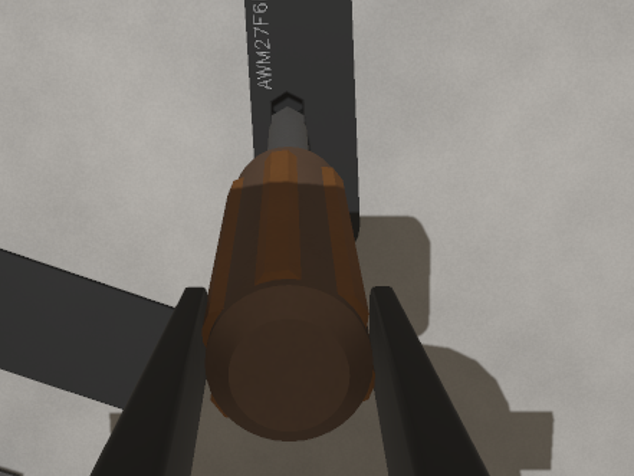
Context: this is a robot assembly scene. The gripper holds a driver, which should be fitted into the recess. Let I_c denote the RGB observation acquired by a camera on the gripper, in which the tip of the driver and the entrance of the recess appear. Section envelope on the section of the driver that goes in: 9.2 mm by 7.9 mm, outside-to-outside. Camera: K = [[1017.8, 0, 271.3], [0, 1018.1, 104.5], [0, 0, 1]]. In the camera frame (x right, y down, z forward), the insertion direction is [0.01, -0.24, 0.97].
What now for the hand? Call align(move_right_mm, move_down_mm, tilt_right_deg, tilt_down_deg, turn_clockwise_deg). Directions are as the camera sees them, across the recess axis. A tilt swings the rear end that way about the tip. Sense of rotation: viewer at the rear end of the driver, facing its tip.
align(0.1, 0.0, 1, 2, -3)
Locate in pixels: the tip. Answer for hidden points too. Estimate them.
x=287, y=123
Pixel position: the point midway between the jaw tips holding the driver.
x=288, y=324
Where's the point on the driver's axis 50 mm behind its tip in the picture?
x=288, y=177
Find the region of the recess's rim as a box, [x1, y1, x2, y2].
[271, 93, 303, 126]
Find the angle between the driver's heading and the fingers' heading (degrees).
0°
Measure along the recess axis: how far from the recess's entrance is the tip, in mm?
Hard to tell when looking along the axis: probably 10 to 38 mm. A side view would settle it.
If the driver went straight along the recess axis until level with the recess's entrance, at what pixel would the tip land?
x=287, y=110
